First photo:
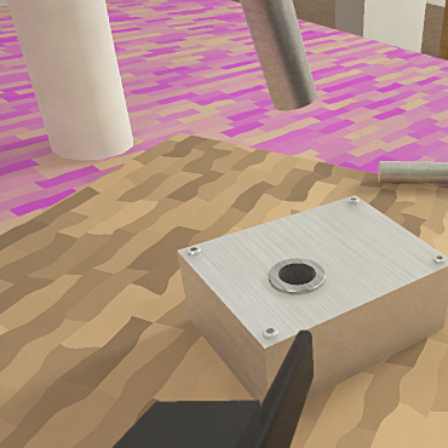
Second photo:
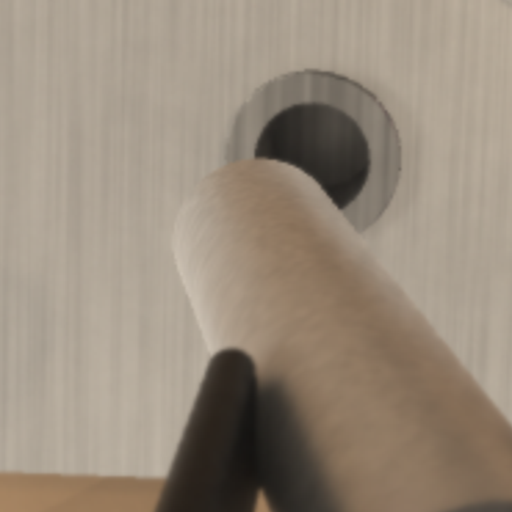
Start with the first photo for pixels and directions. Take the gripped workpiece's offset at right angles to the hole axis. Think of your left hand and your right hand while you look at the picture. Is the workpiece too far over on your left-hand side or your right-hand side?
It's too far over on the right-hand side.
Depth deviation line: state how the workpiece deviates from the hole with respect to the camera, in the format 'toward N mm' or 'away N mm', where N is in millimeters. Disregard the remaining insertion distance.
away 0.9 mm
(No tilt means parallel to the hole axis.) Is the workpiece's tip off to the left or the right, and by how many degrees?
The right, 15°
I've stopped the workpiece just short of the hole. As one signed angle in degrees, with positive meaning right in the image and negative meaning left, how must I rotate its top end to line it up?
15°
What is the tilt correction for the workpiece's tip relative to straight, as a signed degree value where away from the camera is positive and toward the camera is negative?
-2°
